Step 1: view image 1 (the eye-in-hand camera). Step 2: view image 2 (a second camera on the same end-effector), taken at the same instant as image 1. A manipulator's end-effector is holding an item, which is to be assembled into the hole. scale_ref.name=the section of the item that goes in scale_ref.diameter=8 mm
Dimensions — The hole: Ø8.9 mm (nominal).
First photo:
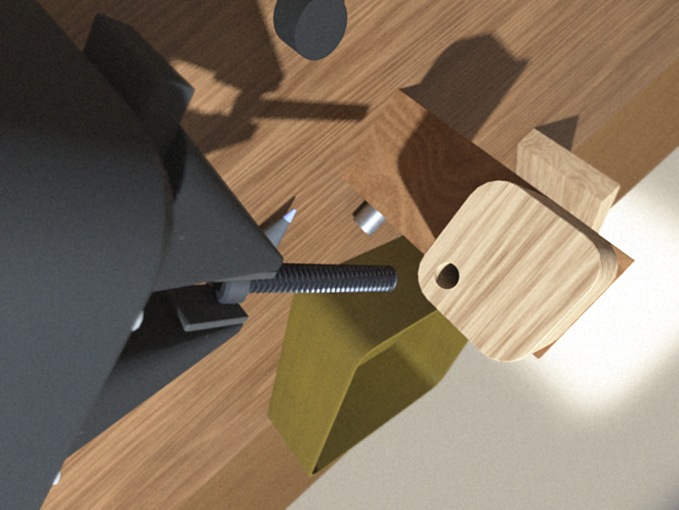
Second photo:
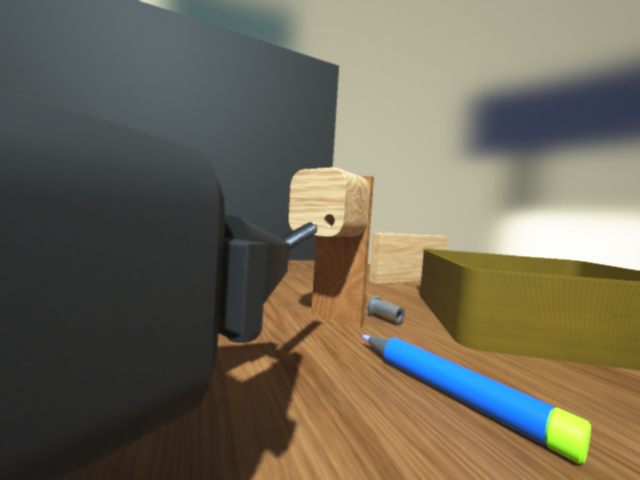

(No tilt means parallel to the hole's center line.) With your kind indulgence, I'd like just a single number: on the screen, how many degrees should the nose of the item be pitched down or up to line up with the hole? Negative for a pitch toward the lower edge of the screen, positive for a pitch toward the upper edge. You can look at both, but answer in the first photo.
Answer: +2°
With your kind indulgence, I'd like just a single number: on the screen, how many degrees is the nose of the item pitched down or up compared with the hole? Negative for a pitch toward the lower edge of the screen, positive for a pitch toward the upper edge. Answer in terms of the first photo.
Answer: -2°
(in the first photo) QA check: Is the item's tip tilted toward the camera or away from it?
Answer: The tip is tilted 18° toward the camera.
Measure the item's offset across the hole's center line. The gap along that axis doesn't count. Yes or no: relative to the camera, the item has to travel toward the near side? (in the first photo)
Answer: Yes
